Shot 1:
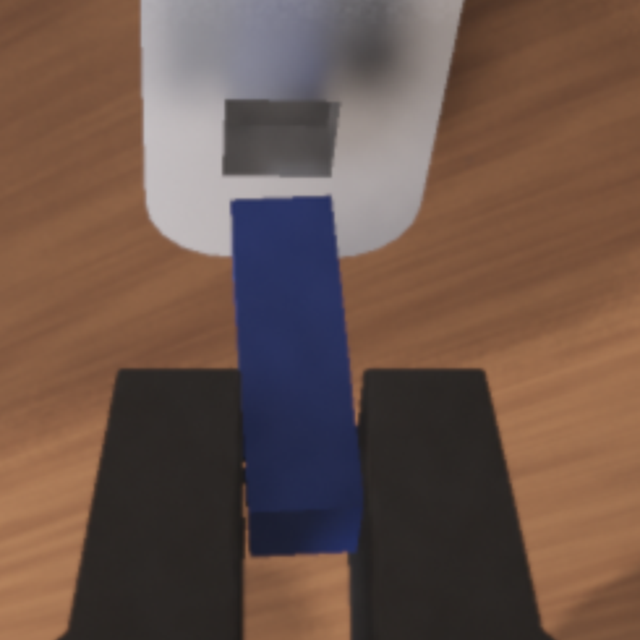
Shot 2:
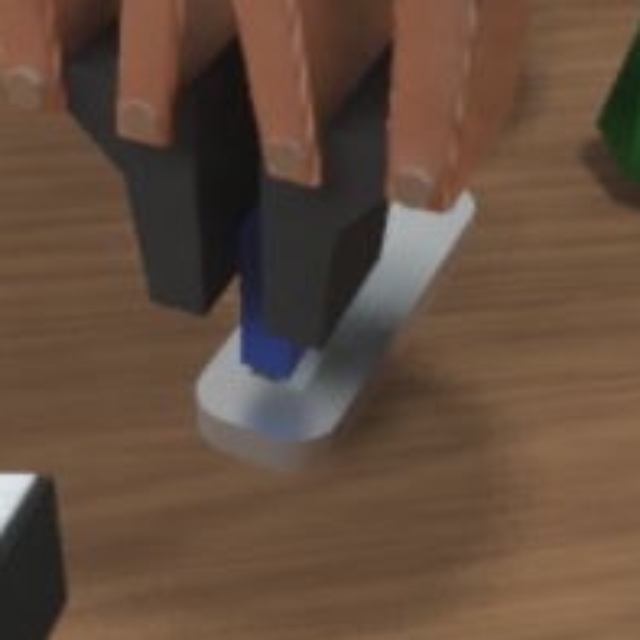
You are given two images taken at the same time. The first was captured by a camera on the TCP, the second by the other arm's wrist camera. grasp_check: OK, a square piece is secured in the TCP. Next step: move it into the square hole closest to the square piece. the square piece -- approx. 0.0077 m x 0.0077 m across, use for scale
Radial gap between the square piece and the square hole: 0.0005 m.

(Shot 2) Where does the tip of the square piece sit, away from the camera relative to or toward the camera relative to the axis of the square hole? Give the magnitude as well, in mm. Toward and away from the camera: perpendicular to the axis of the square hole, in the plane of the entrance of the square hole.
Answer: 3.7 mm toward

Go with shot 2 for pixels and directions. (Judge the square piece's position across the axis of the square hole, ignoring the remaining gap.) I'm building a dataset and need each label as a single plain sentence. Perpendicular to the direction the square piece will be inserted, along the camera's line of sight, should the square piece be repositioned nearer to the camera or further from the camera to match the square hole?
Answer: It should be repositioned further from the camera.

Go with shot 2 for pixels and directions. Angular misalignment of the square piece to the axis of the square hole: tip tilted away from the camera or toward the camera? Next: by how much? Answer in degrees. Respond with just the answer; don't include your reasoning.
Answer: 4° away

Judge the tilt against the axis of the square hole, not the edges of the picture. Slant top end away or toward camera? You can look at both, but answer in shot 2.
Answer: away

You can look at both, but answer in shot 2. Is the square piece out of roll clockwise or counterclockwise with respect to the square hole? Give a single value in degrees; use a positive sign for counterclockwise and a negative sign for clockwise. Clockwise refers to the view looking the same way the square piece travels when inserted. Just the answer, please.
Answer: +3

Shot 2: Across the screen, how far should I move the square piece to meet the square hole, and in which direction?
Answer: 1.7 mm to the right

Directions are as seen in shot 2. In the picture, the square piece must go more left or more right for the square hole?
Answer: More right
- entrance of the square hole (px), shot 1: [279, 139]
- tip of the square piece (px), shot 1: [280, 227]
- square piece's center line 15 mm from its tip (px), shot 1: [293, 394]
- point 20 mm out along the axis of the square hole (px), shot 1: [287, 349]
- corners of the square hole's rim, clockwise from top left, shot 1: [224, 99], [340, 101], [331, 178], [221, 176]
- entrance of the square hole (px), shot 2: [287, 364]
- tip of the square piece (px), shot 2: [275, 354]
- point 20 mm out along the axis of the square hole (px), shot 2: [287, 263]
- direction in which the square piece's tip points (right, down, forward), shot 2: [-0.09, 0.61, 0.79]
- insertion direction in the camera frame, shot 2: [-0.07, 0.66, 0.75]
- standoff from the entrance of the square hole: 5.6 mm
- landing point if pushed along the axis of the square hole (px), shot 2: [275, 381]
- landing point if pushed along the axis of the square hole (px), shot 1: [278, 174]
